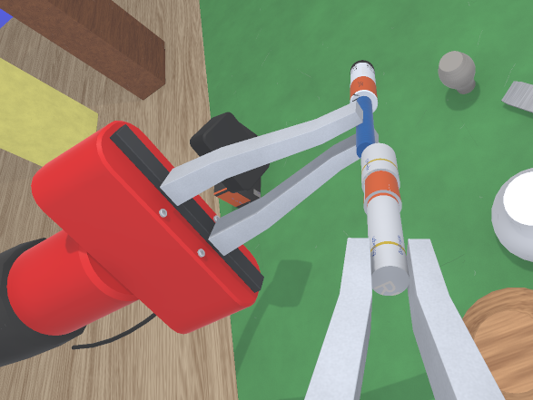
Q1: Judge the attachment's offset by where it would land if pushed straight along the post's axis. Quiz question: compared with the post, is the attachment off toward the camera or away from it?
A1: Toward it

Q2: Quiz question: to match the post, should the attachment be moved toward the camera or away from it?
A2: Away from it

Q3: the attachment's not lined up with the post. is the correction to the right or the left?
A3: to the left

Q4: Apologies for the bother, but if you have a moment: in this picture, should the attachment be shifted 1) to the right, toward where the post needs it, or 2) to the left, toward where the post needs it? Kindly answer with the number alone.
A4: 2
